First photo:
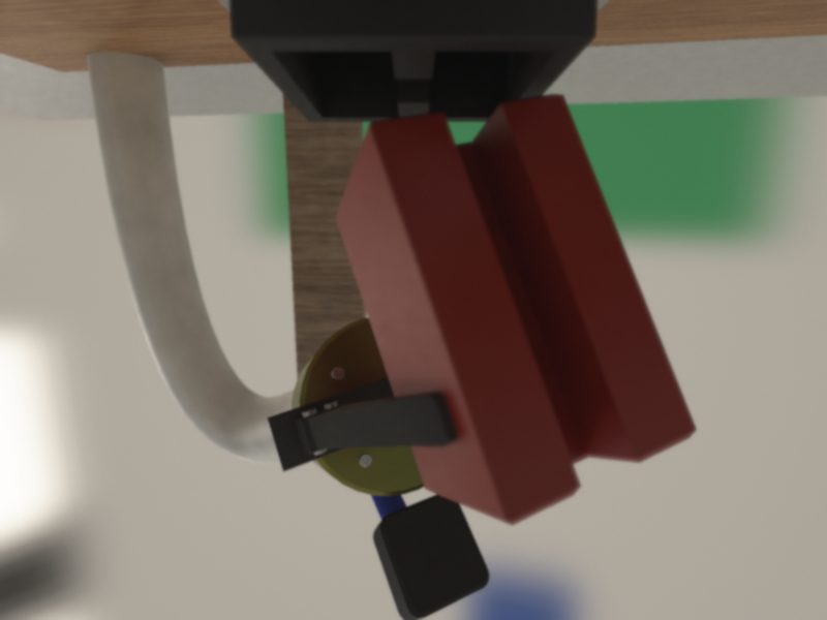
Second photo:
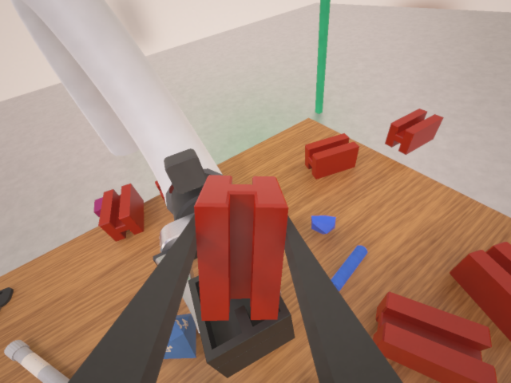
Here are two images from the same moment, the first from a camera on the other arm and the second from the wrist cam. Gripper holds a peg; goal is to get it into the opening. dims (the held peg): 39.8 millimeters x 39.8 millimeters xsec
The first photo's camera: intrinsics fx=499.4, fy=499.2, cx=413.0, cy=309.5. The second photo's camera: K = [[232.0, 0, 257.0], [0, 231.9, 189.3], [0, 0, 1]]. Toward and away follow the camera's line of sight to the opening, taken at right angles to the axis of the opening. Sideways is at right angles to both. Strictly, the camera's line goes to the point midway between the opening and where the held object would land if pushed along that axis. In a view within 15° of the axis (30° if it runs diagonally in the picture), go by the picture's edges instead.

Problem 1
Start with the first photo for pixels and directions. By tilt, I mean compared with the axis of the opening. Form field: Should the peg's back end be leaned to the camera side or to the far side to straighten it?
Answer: The back end should be leaned 15° to the far side.

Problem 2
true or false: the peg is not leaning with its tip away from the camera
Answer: false

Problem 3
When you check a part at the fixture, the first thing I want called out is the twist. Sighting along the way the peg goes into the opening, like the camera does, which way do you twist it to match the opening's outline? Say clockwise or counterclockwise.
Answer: counterclockwise

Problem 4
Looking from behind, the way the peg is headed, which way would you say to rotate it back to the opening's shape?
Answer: Counterclockwise.

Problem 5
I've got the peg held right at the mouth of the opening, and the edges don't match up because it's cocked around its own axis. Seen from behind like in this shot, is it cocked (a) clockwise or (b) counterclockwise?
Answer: a

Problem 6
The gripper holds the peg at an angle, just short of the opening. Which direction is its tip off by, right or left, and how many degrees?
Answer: Left, 19 degrees

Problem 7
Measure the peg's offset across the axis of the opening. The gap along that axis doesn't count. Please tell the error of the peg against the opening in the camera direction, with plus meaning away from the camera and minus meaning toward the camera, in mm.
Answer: +5.8 mm

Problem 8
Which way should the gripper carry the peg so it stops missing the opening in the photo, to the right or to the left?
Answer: It should carry it to the left.

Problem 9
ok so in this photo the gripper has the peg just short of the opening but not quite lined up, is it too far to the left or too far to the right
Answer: too far to the right
